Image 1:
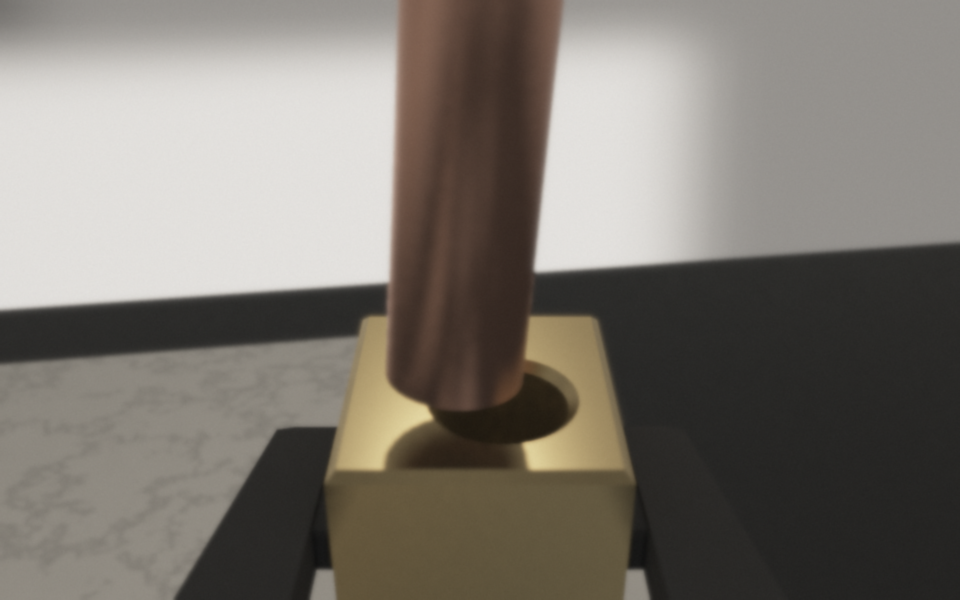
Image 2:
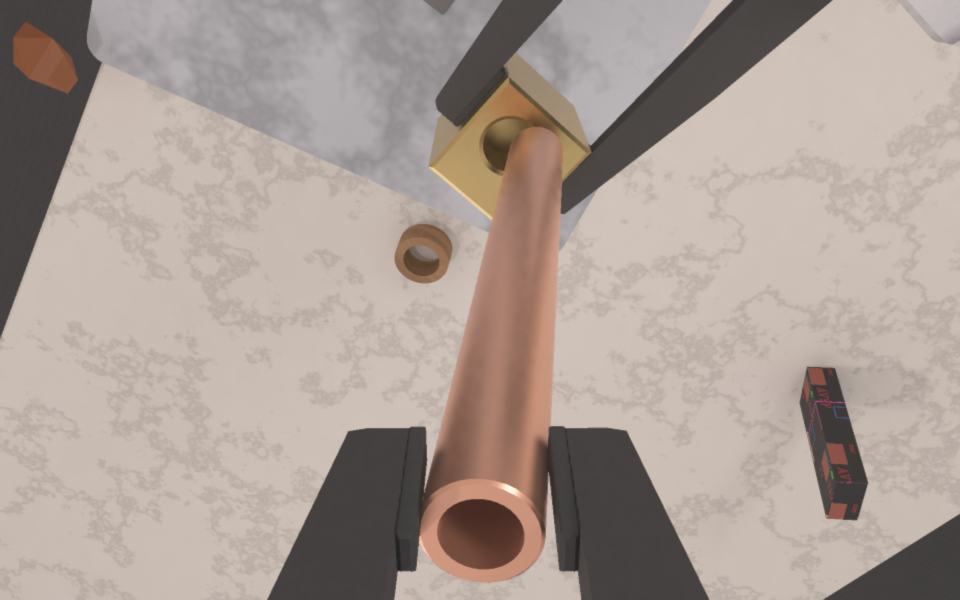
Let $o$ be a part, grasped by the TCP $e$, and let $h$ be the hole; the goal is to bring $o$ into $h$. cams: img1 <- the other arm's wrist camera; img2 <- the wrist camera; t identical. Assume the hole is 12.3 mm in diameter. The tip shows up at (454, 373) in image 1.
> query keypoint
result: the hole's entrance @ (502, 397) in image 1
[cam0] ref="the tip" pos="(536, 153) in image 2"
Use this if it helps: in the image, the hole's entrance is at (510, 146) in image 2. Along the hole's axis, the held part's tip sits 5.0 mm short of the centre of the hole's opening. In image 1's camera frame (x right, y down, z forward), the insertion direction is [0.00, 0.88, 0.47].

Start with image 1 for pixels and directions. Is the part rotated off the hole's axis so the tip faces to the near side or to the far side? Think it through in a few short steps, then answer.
If it were straight, the part would be seen about 57° from end-on
It's seen about 60° from end-on
Its back end leans 60 - 57 = 3° to the far side, so its tip points to the near side
Answer: near side
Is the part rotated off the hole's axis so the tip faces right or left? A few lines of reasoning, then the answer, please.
Tip at (454, 373)
20 mm back along its center line: (470, 146)
If it were straight, that would be at (450, 149)
The difference has a component of 19.4 px right
At about 13.18 px/mm, that's 19.4 / 13.18 = 1.5 mm
Its back end leans asin(1.5 / 20) = 4° that way, so its tip points left
Answer: left
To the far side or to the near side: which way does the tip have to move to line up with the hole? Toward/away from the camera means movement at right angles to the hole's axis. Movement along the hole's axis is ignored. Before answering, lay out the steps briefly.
Image 1: tip at (454, 373), hole at (502, 397)
Image 2: tip at (536, 153), hole at (510, 146)
Let g be the gap along the axis, d the offset away from image 1's camera, and s the offset to the right in image 1
s ≈ -4.3 mm
In image 1 it looks 2.0 mm out along the axis: 0.82 g + 0.57 d + 0.02 s = 2.0
In image 2 it looks 5.6 mm across the axis (right is positive): -0.74 d - 0.68 s = 5.6
Solving: g = 5.1 mm, d = -3.6 mm
Answer: far side
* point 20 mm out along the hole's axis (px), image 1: (505, 194)
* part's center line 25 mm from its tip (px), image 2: (531, 187)
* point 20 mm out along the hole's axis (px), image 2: (512, 173)
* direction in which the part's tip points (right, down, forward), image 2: [0.10, -0.42, 0.90]
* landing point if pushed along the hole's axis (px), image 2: (535, 147)
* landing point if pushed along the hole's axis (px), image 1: (455, 421)
